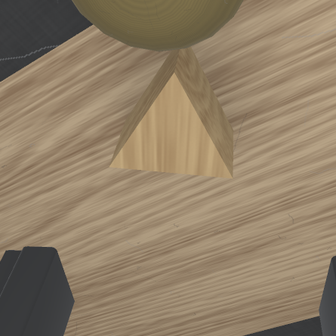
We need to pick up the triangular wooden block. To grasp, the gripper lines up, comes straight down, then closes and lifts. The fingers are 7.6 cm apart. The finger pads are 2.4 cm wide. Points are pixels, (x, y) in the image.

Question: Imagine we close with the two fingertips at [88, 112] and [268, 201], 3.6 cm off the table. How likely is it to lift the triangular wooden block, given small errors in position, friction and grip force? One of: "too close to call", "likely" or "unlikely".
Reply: unlikely
